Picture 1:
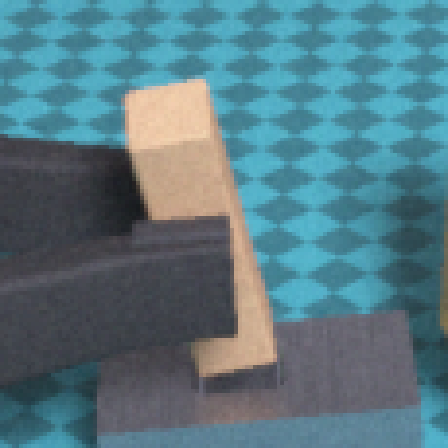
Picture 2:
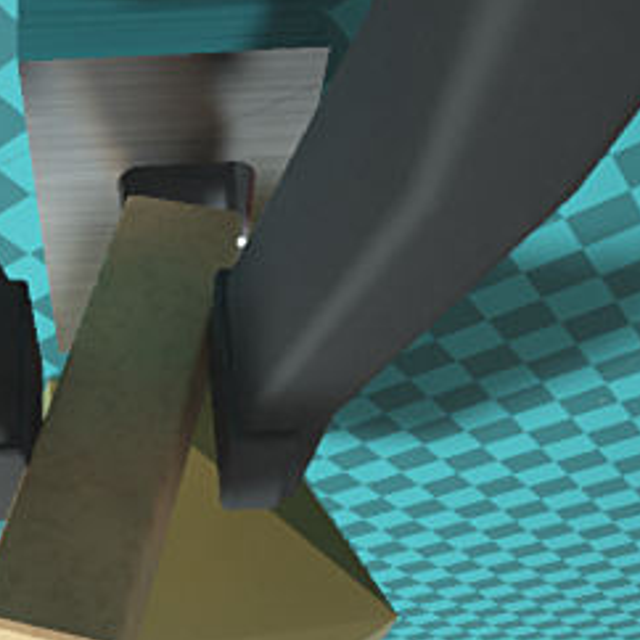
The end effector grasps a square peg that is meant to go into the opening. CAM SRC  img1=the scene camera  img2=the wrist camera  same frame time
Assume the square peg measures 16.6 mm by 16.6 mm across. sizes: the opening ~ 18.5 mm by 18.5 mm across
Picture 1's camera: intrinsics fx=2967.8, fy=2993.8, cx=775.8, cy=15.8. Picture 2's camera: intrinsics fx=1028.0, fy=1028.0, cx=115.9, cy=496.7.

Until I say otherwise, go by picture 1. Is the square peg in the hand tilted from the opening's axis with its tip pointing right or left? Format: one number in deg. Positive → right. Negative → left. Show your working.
Tip at (235, 342)
50 mm back along its center line: (186, 179)
If it were straight, that would be at (220, 132)
The difference has a component of 36.8 px left
At about 5.03 px/mm, that's 36.8 / 5.03 = 7.3 mm
Its back end leans asin(7.3 / 50) = 8° that way, so its tip points right
=> 8

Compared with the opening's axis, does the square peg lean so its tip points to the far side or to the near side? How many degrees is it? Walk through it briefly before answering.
If it were straight, the square peg would be seen about 59° from end-on
It's seen about 43° from end-on
Its back end leans 59 - 43 = 16° to the near side, so its tip points to the far side
=> far side, 16°

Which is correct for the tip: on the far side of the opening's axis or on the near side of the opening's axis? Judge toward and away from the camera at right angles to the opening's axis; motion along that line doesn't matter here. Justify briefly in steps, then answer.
Picture 1: tip at (235, 342), opening at (237, 366)
Picture 2: tip at (182, 243), opening at (185, 210)
Let g be the gap along the axis, d the offset away from picture 1's camera, and s the offset to the right in picture 1
s ≈ -0.3 mm
In picture 1 it looks 4.9 mm out along the axis: 0.85 g + 0.53 d = 4.9
In picture 2 it looks -0.7 mm across the axis (right is positive): 1.0 d - 0.08 s = -0.7
Solving: g = 6.2 mm, d = -0.7 mm
=> near side
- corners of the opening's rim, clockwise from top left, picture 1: (193, 347), (279, 339), (283, 385), (194, 393)
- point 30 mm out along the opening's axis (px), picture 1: (229, 242)
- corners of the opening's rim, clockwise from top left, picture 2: (122, 170), (252, 163), (241, 247), (124, 252)
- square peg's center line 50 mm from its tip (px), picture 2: (91, 525)
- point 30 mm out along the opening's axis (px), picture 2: (199, 383)
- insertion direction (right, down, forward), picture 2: [-0.04, -0.91, 0.42]
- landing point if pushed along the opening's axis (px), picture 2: (180, 209)
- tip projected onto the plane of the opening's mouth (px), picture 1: (236, 368)

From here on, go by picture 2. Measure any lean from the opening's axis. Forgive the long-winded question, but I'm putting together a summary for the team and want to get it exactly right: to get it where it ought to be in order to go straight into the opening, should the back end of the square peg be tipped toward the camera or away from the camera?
Away
